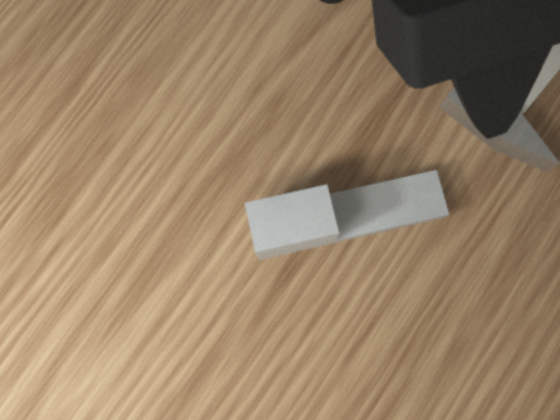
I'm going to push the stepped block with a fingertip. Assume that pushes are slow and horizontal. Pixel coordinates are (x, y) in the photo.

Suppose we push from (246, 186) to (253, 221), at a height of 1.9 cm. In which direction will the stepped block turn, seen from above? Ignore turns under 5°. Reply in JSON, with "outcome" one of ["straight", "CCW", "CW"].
{"outcome": "CCW"}
